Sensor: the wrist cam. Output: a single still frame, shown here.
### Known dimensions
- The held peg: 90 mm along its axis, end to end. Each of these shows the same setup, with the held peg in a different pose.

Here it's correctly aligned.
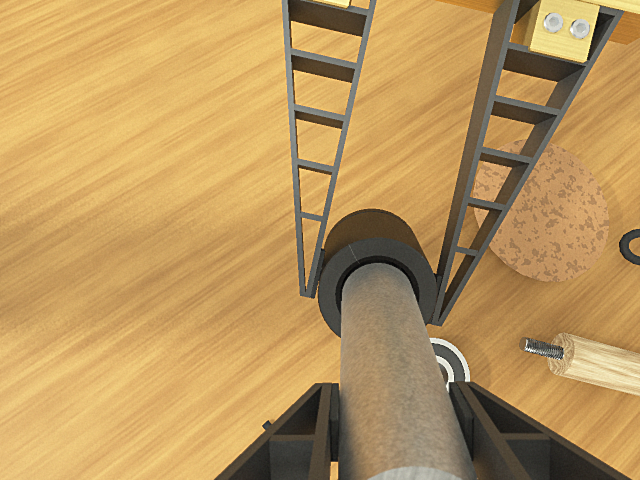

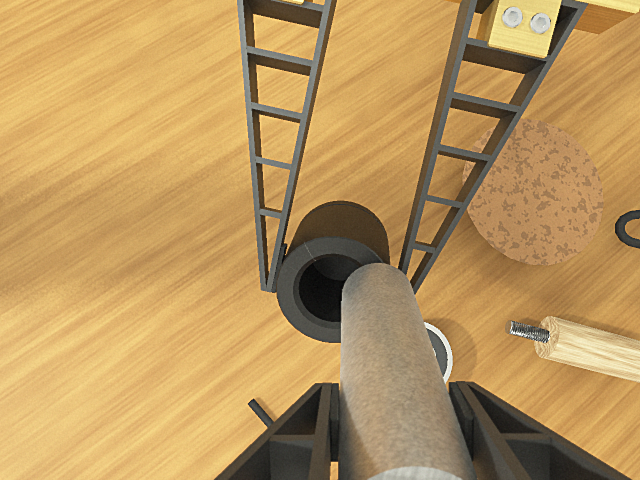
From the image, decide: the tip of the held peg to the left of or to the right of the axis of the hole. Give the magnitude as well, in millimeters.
Right, 13.3 mm
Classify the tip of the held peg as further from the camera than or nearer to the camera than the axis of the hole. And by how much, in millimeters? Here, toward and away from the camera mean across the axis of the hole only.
Nearer, 1.1 mm
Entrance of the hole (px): [333, 292]
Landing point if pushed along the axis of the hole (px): [377, 292]
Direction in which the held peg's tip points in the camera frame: [0.04, -0.28, 0.96]

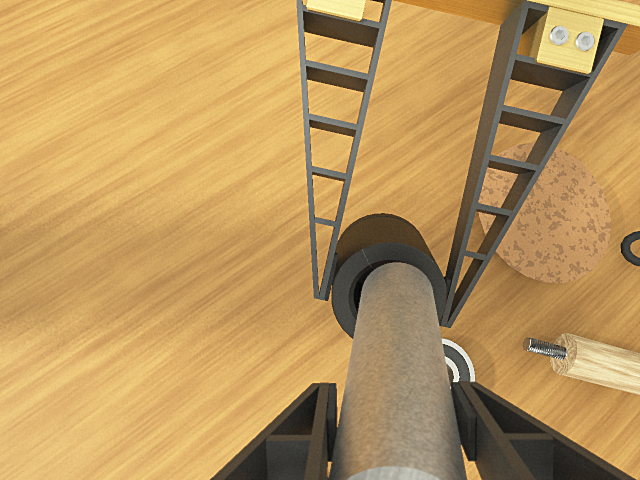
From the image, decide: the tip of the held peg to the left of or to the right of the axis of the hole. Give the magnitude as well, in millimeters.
Right, 2.5 mm
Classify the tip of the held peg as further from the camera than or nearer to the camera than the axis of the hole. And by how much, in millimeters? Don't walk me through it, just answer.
Nearer, 2.7 mm
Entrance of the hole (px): [389, 298]
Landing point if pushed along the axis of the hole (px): [395, 288]
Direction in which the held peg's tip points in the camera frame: [0.13, -0.28, 0.95]

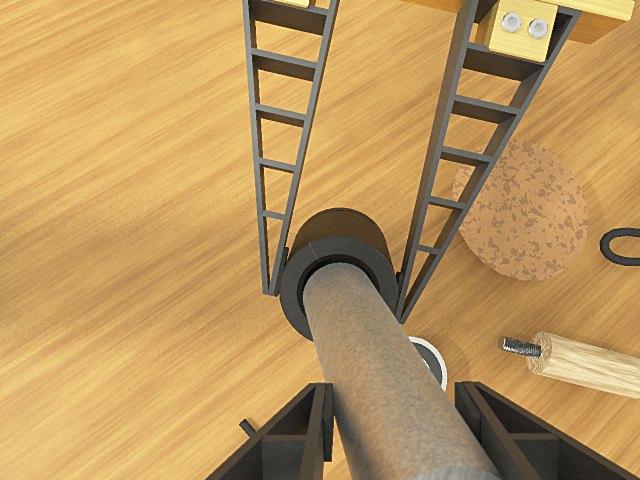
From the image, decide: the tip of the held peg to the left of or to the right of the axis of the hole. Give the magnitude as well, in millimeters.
Right, 0.1 mm
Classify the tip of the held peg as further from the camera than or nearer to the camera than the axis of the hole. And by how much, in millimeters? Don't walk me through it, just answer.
Nearer, 0.1 mm
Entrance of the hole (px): [338, 293]
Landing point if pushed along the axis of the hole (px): [338, 293]
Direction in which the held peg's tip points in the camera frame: [-0.14, -0.28, 0.95]

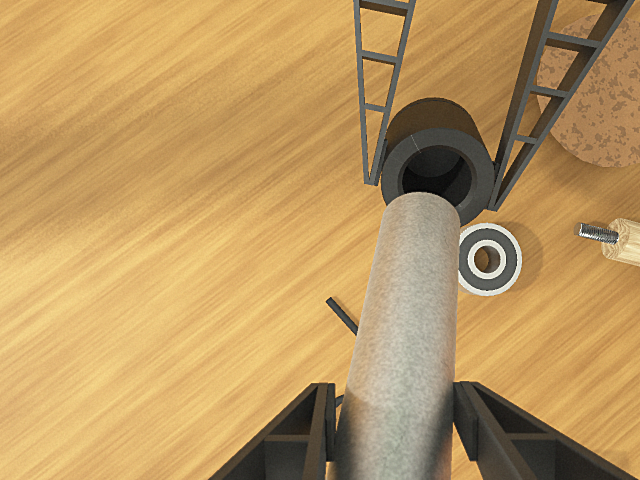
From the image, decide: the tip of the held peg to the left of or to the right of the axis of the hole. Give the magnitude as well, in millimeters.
Left, 6.2 mm
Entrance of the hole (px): [436, 183]
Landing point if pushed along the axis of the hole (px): [417, 184]
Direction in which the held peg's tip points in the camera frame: [0.21, -0.65, 0.73]

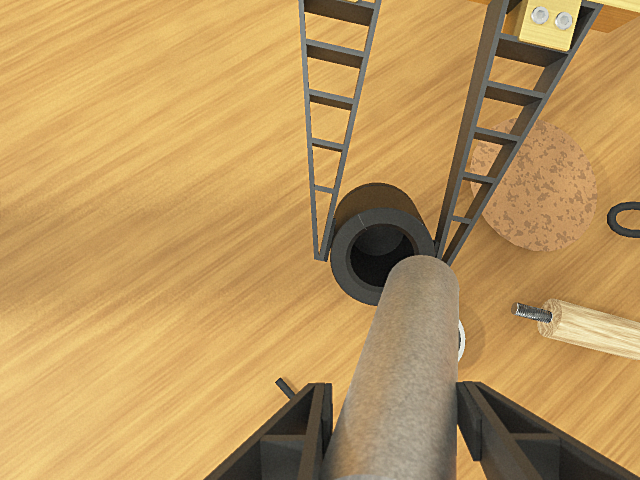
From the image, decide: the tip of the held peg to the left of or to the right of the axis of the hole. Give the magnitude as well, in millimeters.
Right, 9.5 mm
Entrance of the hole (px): [382, 258]
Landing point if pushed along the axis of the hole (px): [411, 258]
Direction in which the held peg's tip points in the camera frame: [0.24, -0.32, 0.92]

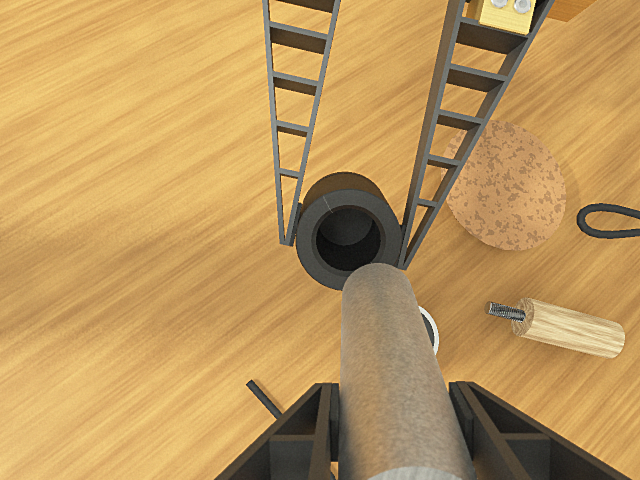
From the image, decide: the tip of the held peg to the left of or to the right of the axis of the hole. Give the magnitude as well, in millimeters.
Right, 5.3 mm
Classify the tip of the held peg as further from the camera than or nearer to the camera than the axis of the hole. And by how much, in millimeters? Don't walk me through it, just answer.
Further, 11.9 mm
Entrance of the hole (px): [348, 241]
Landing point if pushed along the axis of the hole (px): [370, 271]
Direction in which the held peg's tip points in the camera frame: [0.04, -0.28, 0.96]

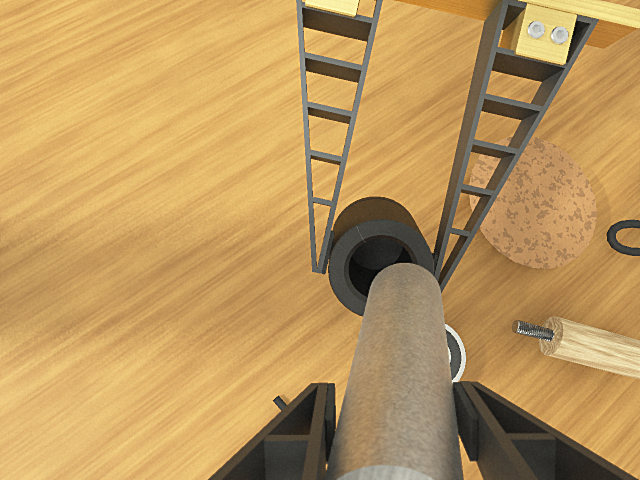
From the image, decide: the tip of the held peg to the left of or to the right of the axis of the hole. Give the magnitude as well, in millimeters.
Right, 5.4 mm
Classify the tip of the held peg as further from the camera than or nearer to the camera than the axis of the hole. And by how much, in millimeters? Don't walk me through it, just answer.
Further, 1.7 mm
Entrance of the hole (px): [380, 271]
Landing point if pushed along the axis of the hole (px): [397, 272]
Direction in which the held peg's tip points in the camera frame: [0.17, -0.28, 0.95]
